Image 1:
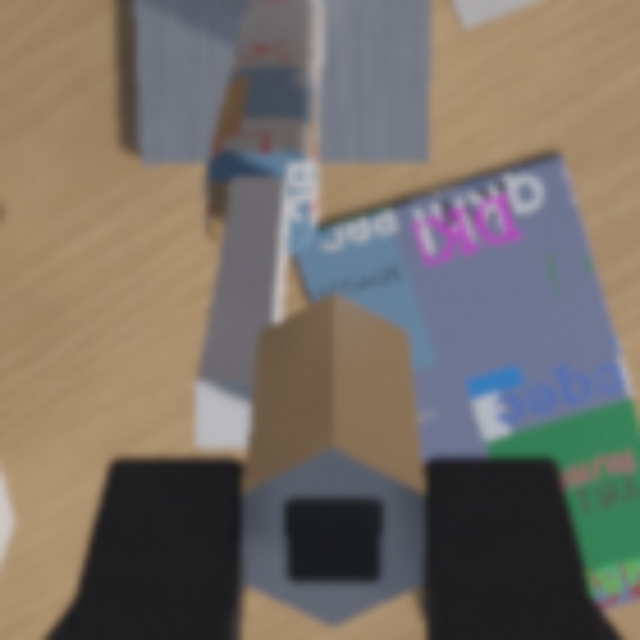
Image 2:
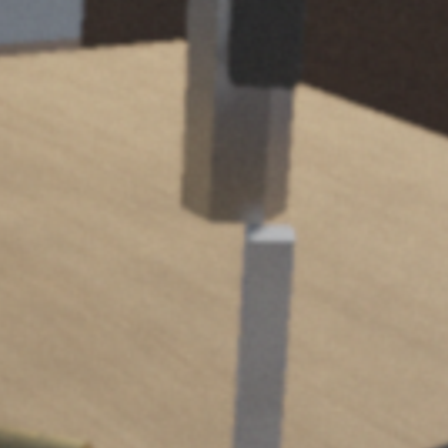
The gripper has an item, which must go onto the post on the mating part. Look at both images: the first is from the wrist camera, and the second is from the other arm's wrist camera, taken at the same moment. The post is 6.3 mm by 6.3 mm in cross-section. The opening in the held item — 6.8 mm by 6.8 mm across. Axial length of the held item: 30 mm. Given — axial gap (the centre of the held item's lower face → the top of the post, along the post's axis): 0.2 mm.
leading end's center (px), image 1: (333, 369)
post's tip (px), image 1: (233, 414)
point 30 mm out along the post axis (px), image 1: (211, 596)
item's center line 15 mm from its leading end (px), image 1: (333, 447)
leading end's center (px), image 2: (233, 210)
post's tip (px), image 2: (269, 232)
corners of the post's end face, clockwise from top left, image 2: (244, 224), (292, 226), (295, 241), (246, 239)
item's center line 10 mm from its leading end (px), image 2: (237, 137)
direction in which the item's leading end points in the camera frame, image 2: [-0.07, 0.91, 0.40]
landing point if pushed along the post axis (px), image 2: (233, 211)
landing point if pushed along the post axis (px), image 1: (333, 368)

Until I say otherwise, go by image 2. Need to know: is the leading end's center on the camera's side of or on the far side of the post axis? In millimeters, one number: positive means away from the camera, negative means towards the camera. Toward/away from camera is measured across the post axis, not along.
8.2

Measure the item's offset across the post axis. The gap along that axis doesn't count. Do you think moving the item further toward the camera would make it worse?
No

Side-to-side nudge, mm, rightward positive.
4.9 mm

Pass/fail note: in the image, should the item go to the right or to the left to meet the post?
To the right

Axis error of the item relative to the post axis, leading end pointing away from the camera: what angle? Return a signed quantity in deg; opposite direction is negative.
0.0
